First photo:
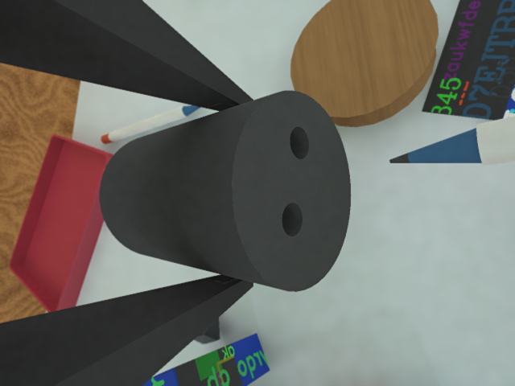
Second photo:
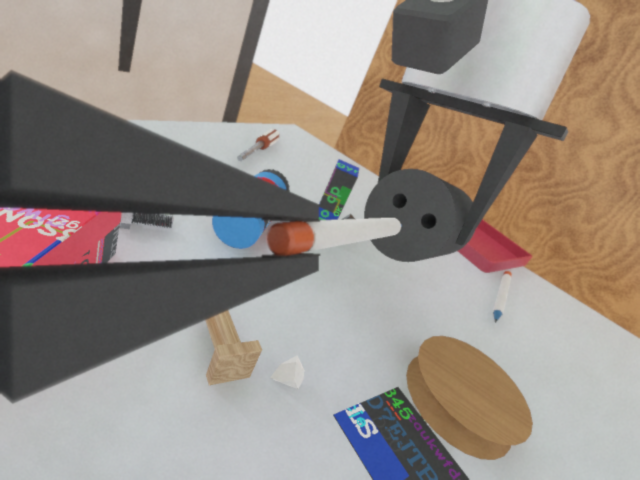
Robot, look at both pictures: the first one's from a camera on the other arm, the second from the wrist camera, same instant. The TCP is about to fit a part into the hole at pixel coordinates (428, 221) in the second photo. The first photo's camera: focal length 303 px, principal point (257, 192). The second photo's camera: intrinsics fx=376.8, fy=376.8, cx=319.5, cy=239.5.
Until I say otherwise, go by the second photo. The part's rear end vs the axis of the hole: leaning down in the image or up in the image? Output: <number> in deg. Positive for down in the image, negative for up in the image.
2
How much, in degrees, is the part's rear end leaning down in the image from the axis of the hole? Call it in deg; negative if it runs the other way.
2
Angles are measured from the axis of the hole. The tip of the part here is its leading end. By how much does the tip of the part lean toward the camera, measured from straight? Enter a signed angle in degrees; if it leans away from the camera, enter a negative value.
-5°
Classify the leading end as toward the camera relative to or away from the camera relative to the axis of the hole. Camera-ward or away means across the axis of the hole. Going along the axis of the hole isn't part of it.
away
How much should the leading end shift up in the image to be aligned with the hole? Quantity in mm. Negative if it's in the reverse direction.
3.8
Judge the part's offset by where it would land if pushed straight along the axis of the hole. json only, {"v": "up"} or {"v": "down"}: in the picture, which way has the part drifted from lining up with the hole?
{"v": "down"}
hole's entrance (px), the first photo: (299, 143)
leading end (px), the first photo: (390, 161)
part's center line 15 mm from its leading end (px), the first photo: (459, 149)
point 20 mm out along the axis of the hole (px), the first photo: (365, 132)
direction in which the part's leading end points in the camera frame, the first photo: [-0.73, 0.11, 0.67]
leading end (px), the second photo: (401, 225)
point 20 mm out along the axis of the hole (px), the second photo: (419, 220)
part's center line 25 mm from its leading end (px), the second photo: (388, 226)
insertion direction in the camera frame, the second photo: [0.51, -0.02, 0.86]
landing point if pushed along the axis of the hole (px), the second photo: (413, 226)
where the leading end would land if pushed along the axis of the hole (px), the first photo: (312, 168)
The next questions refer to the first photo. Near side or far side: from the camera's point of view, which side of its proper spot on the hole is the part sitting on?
Far side
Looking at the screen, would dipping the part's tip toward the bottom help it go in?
No
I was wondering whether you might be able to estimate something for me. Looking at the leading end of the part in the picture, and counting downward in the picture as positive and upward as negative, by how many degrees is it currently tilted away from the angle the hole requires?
+5°
